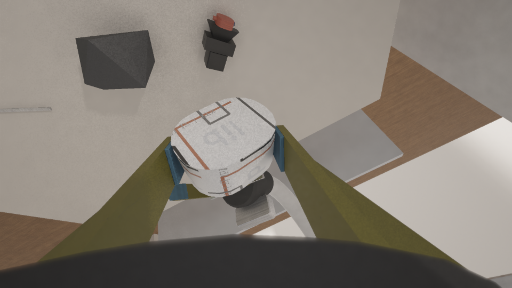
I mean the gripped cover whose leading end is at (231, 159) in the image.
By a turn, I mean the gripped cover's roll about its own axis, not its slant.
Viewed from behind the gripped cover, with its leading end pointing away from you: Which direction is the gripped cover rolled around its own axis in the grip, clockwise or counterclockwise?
counterclockwise
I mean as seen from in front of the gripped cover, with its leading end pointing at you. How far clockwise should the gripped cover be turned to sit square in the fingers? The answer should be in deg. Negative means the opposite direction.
-31.8
